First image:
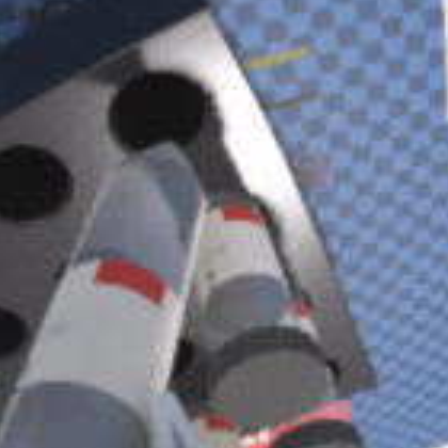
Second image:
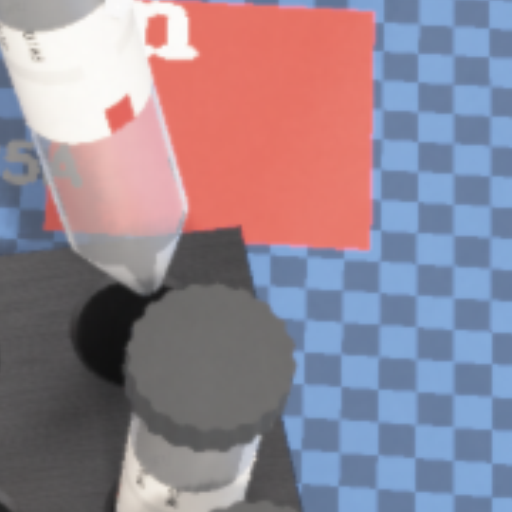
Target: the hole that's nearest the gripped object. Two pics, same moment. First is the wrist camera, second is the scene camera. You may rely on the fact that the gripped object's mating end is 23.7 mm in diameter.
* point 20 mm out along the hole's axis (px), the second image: (147, 278)
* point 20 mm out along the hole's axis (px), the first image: (170, 156)
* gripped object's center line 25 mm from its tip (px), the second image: (122, 204)
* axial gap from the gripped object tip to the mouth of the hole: 18.4 mm
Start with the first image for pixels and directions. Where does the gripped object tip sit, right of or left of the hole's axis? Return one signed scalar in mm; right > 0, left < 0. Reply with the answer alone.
0.0
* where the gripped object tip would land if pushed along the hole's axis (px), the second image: (139, 328)
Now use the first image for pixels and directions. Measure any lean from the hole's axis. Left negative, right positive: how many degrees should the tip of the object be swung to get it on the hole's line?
-16.1°
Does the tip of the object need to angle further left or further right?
Further left
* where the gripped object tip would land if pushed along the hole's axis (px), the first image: (159, 117)
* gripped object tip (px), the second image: (146, 282)
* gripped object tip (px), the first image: (168, 152)
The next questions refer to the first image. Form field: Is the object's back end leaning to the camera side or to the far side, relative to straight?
The back end leans 4.8° to the camera side.
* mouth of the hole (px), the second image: (139, 329)
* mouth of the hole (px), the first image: (160, 117)
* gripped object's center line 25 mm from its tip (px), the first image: (150, 209)
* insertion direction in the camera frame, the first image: [-0.05, -0.70, 0.71]
